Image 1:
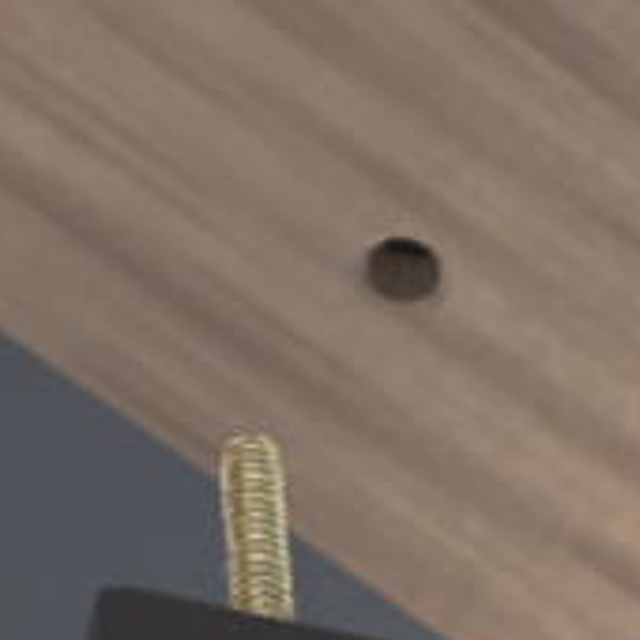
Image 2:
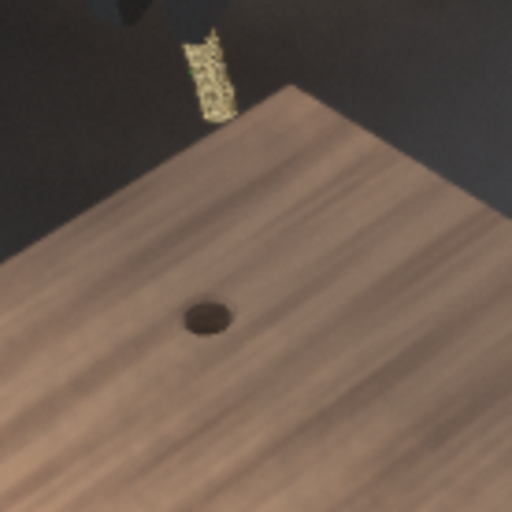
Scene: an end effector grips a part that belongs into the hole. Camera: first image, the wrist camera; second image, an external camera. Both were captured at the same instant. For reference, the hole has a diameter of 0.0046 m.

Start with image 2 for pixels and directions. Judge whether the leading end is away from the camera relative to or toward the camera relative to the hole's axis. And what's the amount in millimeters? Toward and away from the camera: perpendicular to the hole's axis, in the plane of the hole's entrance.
Away, 5.6 mm

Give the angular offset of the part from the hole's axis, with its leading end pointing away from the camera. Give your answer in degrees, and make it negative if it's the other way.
9

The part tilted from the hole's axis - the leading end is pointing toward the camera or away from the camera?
Away

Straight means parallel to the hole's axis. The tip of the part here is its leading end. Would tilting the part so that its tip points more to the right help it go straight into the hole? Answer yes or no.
no

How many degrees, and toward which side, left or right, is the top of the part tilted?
7 degrees, left
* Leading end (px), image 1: (249, 454)
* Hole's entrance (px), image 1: (401, 276)
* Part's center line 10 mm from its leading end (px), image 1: (260, 600)
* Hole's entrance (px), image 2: (207, 313)
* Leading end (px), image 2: (220, 111)
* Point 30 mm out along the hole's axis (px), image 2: (173, 57)
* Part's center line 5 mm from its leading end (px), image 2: (210, 74)
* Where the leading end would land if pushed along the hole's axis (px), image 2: (239, 269)
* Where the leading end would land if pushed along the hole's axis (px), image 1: (294, 241)

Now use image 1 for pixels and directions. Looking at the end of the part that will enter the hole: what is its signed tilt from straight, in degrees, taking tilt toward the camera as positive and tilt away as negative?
2°

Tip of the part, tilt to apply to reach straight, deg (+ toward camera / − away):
-2°
